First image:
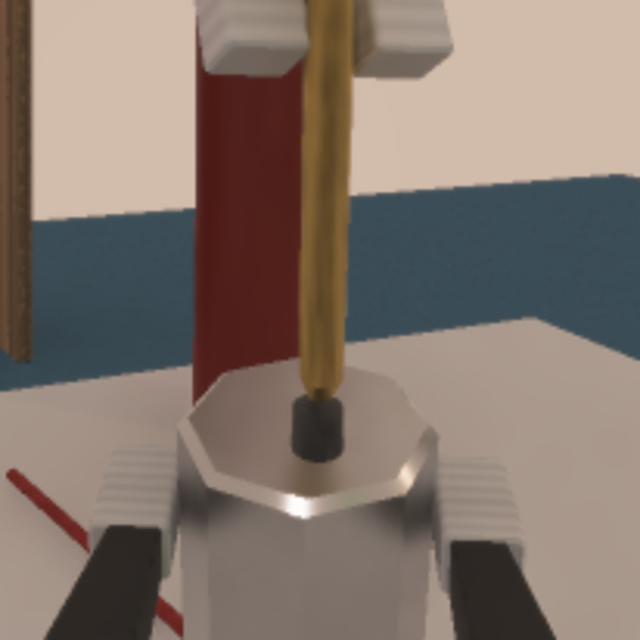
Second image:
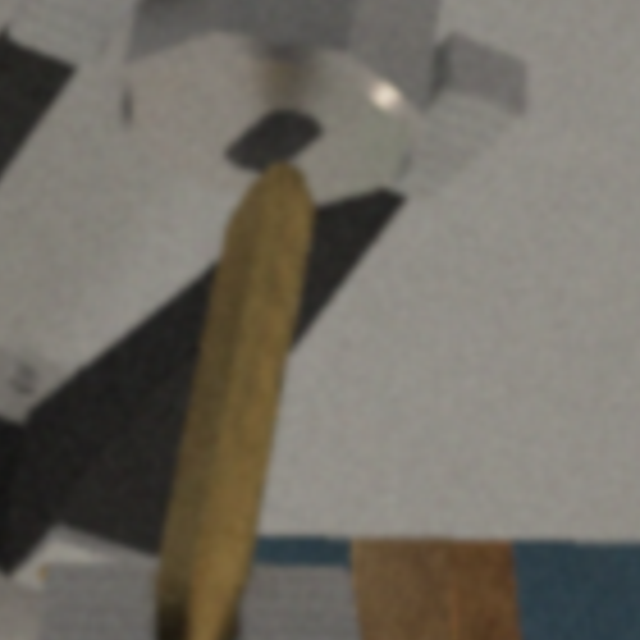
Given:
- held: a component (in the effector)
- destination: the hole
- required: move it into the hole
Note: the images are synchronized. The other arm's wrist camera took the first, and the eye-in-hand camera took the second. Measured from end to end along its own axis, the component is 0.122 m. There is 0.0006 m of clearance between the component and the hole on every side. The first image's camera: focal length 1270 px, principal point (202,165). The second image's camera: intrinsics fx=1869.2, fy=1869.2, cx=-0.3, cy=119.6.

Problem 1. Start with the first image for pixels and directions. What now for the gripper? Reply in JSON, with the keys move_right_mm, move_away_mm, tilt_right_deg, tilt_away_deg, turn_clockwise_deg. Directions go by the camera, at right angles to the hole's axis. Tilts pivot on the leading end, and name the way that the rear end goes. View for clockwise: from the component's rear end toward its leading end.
{"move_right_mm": -0.2, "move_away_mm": -1.9, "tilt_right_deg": 0, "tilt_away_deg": 2, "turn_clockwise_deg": 1}

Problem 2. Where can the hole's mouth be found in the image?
(317,426)

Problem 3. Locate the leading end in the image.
(320,382)

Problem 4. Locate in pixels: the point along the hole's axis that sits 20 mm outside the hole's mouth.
(320,283)

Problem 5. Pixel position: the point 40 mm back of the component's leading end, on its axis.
(327,78)

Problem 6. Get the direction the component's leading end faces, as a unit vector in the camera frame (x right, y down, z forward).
[0.02, 0.89, 0.45]

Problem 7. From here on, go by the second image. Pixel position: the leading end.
(276,179)

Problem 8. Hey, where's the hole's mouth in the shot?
(272,142)

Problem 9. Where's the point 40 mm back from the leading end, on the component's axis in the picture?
(202,573)

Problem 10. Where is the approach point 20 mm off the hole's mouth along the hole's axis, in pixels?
(242,320)

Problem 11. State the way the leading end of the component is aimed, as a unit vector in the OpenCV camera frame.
[0.23, -0.86, 0.45]

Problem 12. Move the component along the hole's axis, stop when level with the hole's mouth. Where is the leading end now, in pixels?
(283,135)

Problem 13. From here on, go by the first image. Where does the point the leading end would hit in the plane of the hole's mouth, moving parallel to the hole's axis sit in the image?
(319,416)
